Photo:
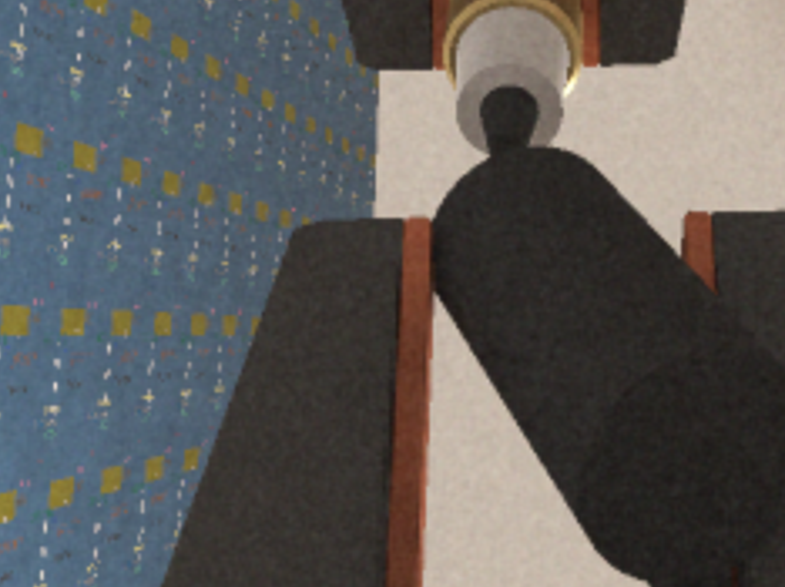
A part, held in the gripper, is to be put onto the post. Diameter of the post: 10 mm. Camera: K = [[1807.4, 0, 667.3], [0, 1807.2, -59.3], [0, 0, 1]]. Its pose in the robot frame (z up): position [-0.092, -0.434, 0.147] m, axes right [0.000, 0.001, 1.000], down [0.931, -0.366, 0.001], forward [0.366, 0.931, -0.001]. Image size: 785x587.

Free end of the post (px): (507, 151)
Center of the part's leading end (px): (523, 239)
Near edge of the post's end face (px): (508, 134)
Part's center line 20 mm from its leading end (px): (628, 374)
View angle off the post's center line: 28°
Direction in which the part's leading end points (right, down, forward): [-0.38, -0.25, 0.89]
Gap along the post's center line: 20.2 mm
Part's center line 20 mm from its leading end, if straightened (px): (517, 416)
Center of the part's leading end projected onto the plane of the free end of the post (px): (528, 107)
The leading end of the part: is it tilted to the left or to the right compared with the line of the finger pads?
Left
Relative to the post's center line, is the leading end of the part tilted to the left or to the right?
Left
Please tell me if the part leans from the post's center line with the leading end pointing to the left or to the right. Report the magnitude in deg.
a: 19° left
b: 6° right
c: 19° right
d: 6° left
a
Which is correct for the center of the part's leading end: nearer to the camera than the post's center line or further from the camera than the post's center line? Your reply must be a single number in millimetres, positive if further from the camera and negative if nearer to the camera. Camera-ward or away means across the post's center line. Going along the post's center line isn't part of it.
-4.0
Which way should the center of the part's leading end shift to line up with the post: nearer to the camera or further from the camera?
Further
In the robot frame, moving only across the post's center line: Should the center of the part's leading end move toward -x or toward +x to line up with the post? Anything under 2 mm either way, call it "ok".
+x
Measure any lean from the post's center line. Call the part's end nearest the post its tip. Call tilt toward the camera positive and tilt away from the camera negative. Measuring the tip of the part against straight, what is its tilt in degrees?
-7°
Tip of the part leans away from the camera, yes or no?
Yes
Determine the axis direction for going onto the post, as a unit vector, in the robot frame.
[0.00, 1.00, -0.06]
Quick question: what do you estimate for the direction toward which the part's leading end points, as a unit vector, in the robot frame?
[0.09, 0.92, -0.38]
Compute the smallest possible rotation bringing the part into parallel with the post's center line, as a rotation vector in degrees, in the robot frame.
[19, 0, 5]
